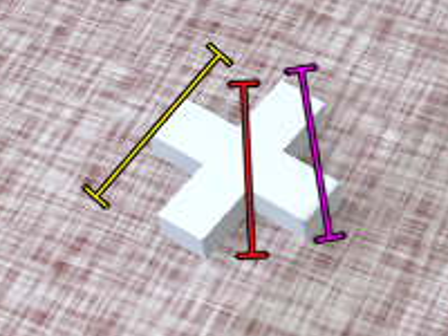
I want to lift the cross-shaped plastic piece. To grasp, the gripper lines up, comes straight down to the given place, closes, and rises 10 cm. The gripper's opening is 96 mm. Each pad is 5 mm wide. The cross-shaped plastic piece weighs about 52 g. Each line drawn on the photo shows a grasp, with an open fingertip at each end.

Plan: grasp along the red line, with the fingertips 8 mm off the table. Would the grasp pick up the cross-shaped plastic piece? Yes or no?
Yes
